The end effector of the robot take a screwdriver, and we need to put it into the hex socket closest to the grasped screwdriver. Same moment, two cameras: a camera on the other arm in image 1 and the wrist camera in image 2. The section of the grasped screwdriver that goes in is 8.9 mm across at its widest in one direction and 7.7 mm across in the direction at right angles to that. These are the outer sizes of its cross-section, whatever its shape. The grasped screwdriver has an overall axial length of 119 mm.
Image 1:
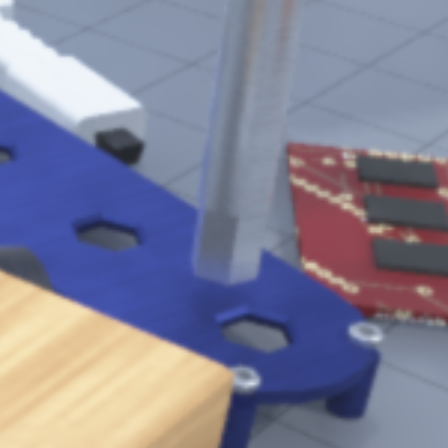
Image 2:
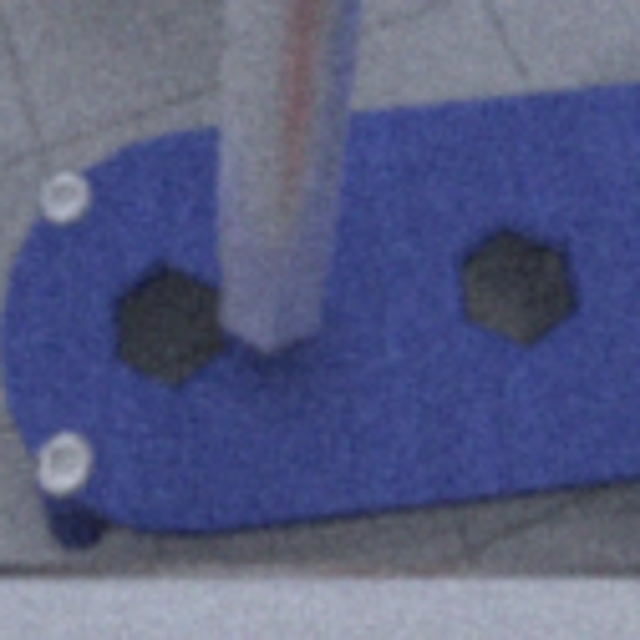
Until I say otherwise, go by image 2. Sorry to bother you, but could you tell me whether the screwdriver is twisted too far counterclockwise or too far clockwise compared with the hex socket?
Clockwise
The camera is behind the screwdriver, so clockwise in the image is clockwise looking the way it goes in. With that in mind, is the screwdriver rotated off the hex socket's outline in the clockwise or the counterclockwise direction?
It's rotated off in the clockwise direction.
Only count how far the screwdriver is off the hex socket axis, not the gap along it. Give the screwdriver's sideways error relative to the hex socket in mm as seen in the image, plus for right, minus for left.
+8.0 mm
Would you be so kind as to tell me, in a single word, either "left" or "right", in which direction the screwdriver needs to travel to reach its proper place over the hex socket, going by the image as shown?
left
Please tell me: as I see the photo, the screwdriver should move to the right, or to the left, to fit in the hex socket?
To the left
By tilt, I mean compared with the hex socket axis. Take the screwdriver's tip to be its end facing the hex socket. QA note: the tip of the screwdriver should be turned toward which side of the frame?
Right
